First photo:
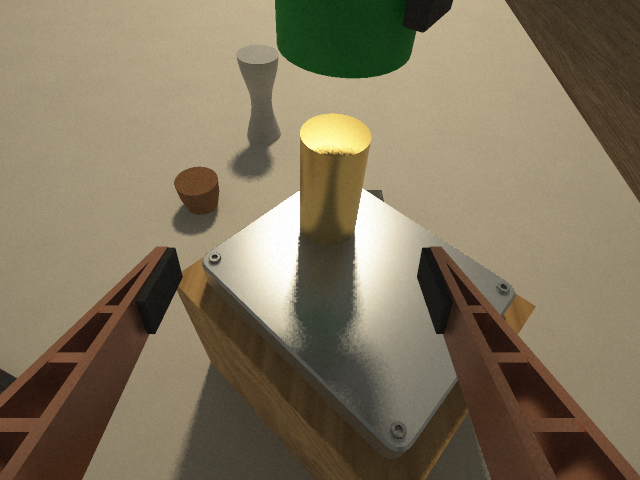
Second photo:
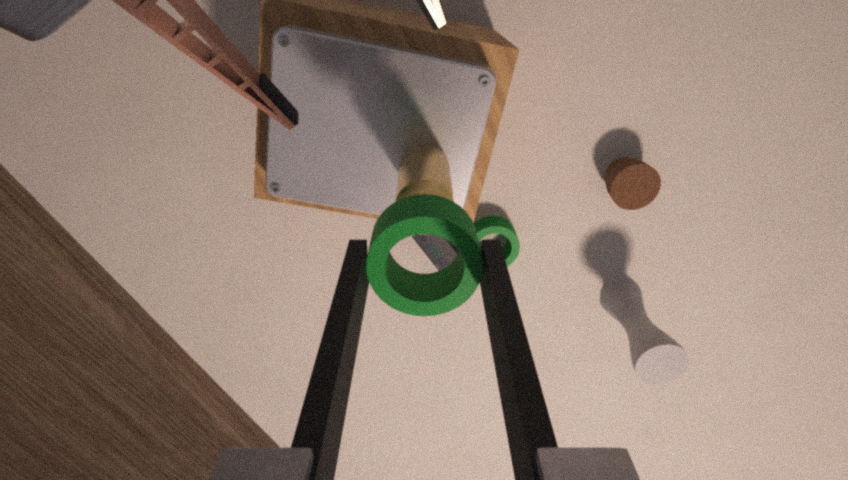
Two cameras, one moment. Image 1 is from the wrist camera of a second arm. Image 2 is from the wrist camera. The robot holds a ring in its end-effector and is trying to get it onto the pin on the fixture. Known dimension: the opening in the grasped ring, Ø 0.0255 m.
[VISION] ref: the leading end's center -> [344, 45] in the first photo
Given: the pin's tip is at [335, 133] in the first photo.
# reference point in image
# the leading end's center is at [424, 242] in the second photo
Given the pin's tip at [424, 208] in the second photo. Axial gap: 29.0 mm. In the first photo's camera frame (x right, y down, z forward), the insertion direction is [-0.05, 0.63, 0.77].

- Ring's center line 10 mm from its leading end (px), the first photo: [347, 5]
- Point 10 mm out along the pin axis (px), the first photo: [338, 107]
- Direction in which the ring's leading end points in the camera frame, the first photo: [-0.05, 0.63, 0.77]
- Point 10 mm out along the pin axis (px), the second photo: [424, 218]
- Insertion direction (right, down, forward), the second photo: [0.00, -0.46, 0.89]
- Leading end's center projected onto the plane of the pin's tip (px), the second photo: [424, 208]
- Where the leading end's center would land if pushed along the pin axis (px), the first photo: [335, 133]
